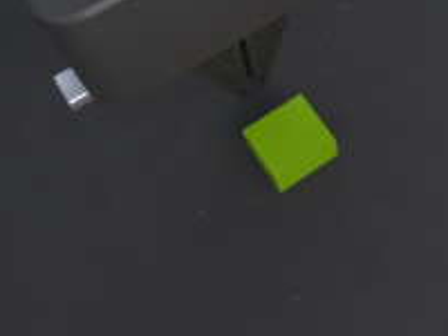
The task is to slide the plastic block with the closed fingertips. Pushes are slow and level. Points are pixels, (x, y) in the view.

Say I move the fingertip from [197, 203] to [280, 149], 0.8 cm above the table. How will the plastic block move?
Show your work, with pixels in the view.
In the view, it goes mostly right.
The center of mass is at [290, 142].
The push's line passes through the center of mass.
Pushing right, through the center of mass, slides it with almost no turn.
Answer: It slides along with almost no turn.
